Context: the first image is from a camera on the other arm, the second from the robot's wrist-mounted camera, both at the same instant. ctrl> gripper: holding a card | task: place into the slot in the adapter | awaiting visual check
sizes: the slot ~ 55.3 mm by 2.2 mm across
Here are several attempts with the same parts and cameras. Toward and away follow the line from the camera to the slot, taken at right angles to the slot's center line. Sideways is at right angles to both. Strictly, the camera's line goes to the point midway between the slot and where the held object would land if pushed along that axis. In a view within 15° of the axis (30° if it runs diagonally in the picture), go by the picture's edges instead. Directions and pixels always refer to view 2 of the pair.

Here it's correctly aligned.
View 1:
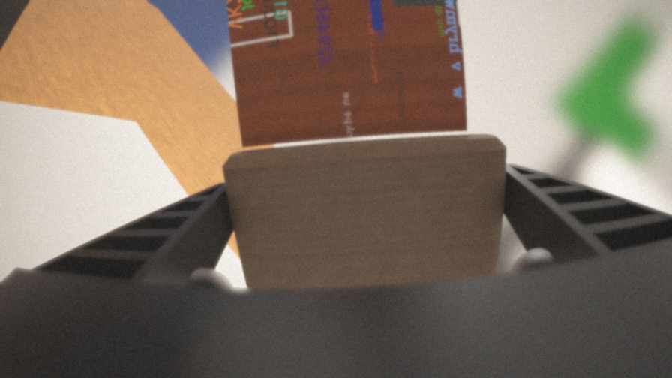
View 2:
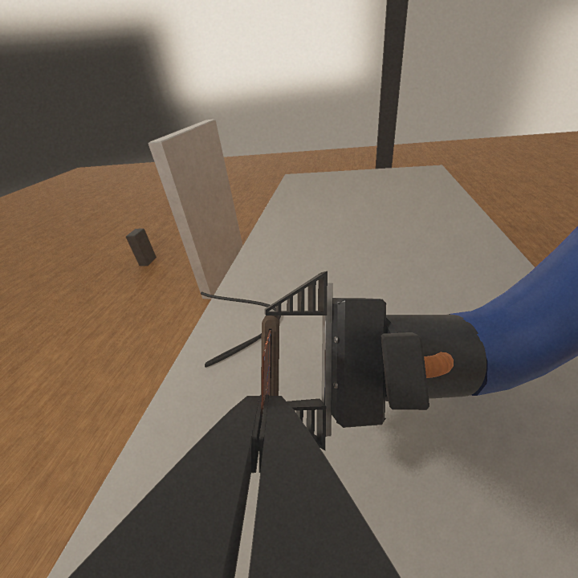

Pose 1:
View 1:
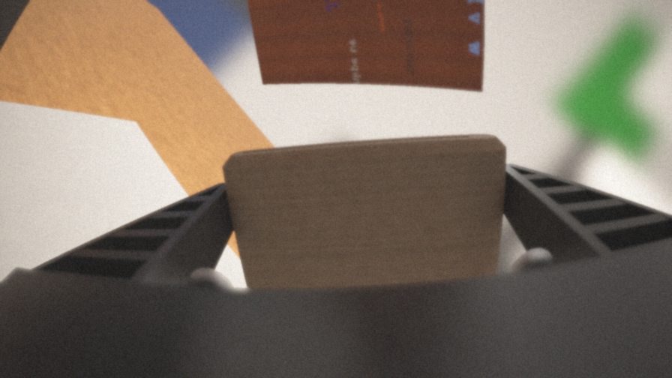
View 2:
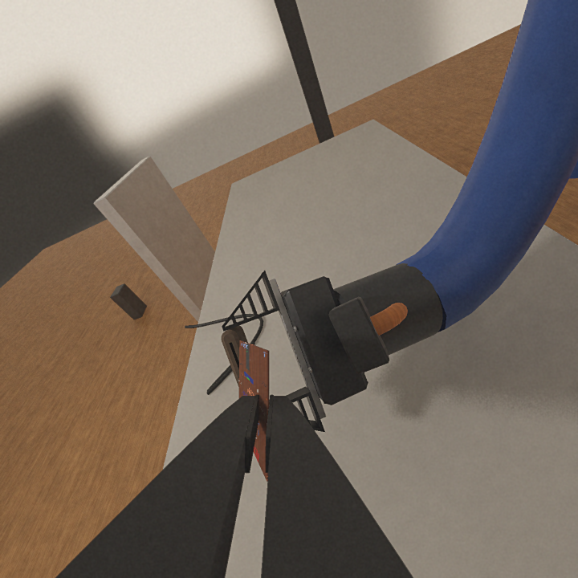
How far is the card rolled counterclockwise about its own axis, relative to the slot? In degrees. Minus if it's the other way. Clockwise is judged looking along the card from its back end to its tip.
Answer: -21.1

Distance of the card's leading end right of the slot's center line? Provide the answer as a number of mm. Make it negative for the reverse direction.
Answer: -1.8

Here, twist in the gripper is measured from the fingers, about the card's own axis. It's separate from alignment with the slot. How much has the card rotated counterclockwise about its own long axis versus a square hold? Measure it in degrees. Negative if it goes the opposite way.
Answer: 0.9

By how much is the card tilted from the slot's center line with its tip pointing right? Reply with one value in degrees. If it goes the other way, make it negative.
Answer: -12.0
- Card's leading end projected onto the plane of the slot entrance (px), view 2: x=242, y=373

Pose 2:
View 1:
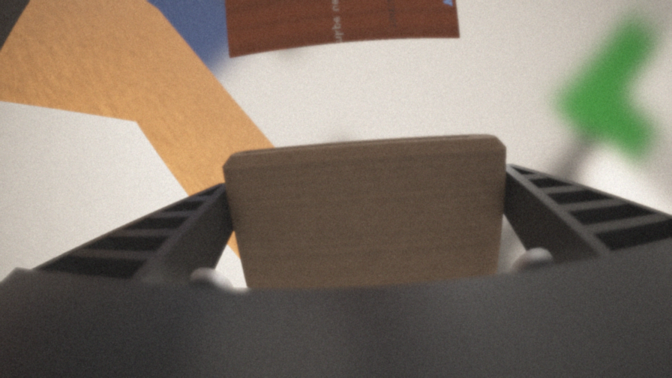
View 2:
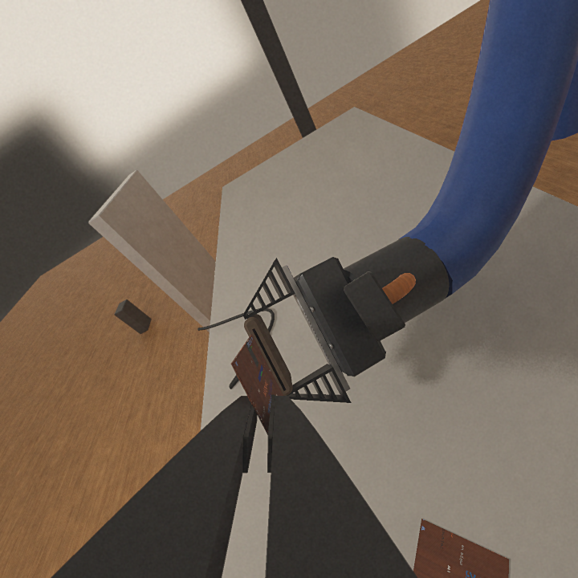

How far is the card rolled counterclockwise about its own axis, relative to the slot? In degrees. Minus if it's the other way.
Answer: 0.0

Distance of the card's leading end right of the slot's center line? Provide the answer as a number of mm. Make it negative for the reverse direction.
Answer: 0.5

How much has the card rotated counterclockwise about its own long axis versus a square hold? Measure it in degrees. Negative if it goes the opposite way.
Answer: 27.9

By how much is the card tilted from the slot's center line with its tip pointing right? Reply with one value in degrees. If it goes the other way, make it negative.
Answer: 0.1
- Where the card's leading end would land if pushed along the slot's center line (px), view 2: x=269, y=360

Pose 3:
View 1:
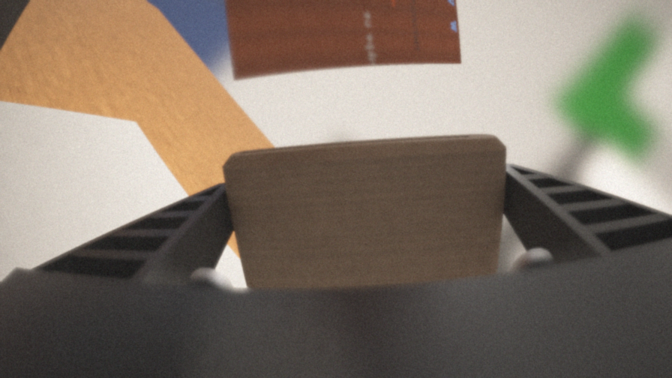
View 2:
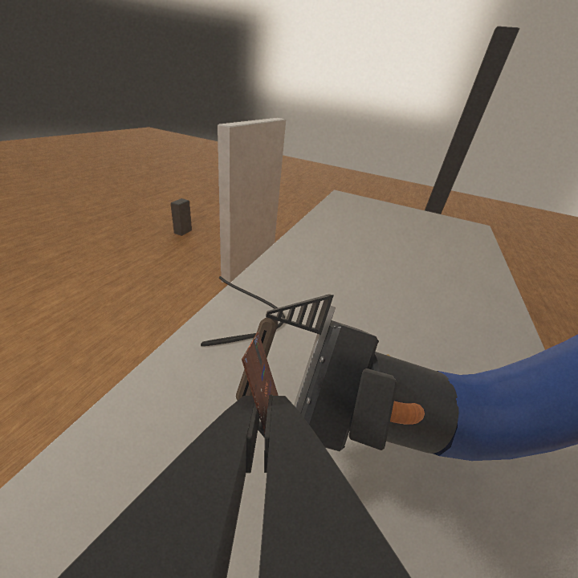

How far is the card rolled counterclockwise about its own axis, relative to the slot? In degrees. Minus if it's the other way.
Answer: 35.8

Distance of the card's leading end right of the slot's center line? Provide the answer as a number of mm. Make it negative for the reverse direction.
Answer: 13.1

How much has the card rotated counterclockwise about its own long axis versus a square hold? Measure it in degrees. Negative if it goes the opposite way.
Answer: 18.1

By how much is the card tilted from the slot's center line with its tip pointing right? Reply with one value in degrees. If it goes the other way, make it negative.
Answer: -3.3
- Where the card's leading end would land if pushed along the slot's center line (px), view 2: x=271, y=362

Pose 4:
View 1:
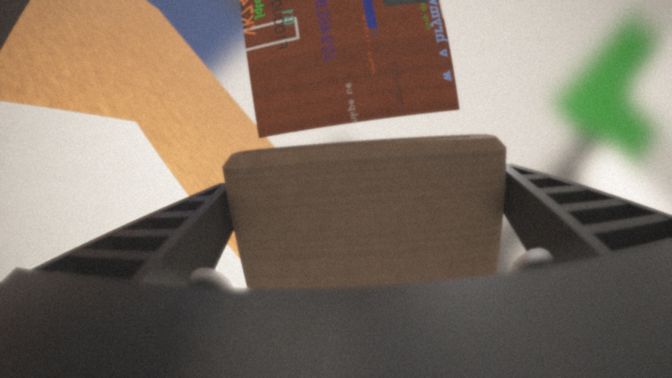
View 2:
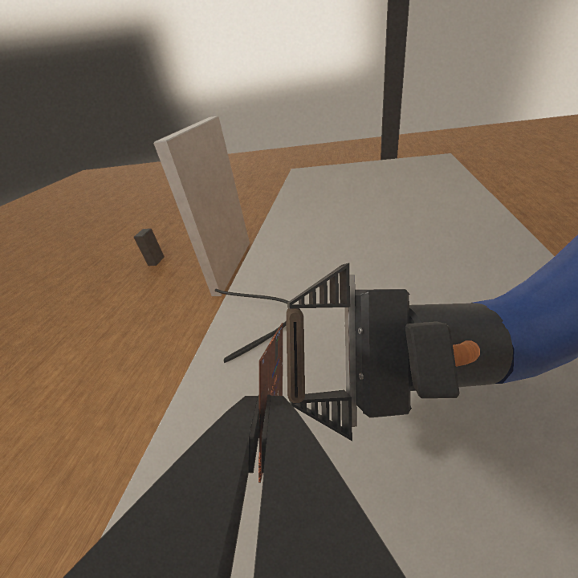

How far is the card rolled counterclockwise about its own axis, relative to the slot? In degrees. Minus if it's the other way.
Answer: -1.7

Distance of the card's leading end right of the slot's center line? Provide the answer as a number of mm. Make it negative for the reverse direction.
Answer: -9.7

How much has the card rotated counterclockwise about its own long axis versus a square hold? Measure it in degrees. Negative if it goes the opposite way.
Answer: 0.3

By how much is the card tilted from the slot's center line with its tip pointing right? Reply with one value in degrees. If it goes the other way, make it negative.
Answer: 5.6
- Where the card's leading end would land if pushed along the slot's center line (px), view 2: x=282, y=358
